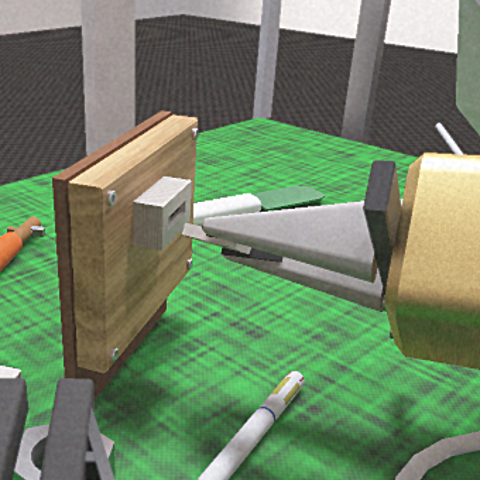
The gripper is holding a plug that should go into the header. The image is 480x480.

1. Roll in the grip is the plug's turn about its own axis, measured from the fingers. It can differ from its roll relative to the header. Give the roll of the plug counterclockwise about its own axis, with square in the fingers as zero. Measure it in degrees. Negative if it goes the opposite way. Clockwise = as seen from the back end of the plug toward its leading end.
13
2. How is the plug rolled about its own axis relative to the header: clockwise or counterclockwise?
clockwise
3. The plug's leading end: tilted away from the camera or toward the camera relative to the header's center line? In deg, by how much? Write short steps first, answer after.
Leading end at (192, 232)
10 mm back along its center line: (215, 237)
If it were straight, that would be at (217, 236)
The difference has a component of 1.0 px toward the camera
At about 0.7 px/mm, that's 1.0 / 0.7 = 1.4 mm
Its back end leans asin(1.4 / 10) = 8° that way, so its leading end points away from the camera
Answer: away, 8 degrees
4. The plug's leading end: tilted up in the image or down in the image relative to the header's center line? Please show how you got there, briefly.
Leading end at (192, 232)
10 mm back along its center line: (215, 237)
If it were straight, that would be at (217, 236)
The difference has a component of 1.6 px down in the image
At about 2.68 px/mm, that's 1.6 / 2.68 = 0.6 mm
Its back end leans asin(0.6 / 10) = 3° that way, so its leading end points up in the image
Answer: up
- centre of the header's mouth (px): (177, 214)
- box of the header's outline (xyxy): [168, 200, 185, 229]
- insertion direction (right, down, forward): [-0.92, -0.20, 0.34]
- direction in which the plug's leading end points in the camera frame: [-0.85, -0.26, 0.46]
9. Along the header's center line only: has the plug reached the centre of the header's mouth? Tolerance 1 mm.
no
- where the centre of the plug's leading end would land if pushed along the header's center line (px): (177, 229)
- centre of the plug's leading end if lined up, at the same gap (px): (192, 217)
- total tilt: 9 degrees
